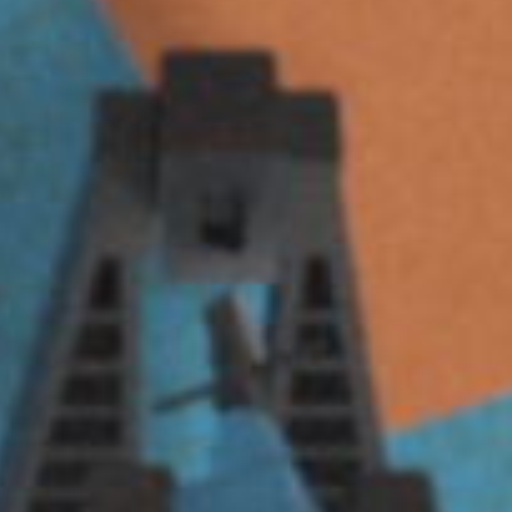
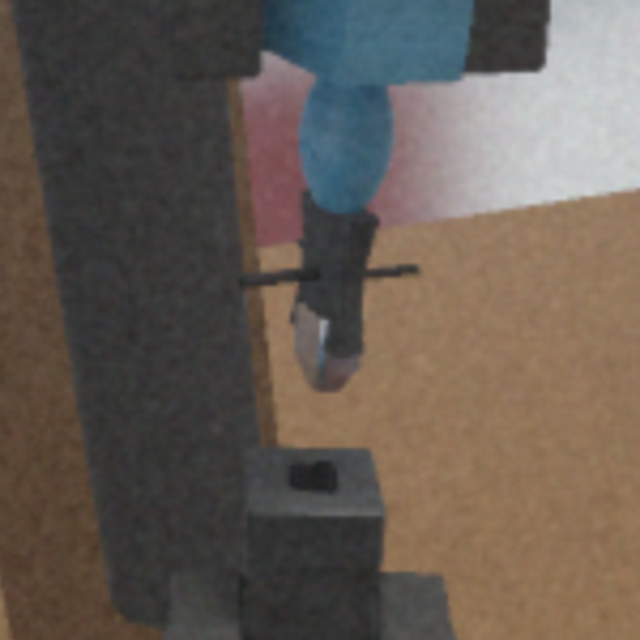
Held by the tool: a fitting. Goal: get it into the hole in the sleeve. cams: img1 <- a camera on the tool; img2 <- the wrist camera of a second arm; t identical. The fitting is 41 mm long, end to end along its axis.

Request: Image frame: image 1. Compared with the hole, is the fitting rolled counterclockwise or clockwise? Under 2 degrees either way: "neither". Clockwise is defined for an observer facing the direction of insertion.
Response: counterclockwise
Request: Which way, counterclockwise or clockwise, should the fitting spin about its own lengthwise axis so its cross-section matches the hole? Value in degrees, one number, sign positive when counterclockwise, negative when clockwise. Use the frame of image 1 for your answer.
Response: -25
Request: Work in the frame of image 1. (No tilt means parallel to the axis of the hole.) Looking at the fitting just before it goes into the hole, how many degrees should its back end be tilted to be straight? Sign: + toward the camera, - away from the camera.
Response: +6°
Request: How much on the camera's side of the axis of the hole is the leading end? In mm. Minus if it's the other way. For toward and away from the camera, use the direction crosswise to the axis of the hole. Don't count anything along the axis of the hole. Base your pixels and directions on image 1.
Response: -3
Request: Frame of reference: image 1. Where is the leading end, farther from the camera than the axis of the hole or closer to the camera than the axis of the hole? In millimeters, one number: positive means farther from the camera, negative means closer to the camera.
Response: 3
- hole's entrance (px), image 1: (223, 222)
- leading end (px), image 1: (228, 301)
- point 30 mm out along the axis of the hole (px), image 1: (235, 394)
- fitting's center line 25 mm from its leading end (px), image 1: (251, 473)
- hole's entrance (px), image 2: (312, 476)
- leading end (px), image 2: (320, 385)
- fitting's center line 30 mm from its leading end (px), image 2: (352, 77)
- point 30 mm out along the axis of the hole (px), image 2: (324, 190)
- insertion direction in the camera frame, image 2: [-0.01, 0.90, 0.44]
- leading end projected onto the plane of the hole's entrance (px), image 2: (316, 486)
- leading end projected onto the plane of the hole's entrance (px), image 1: (224, 241)
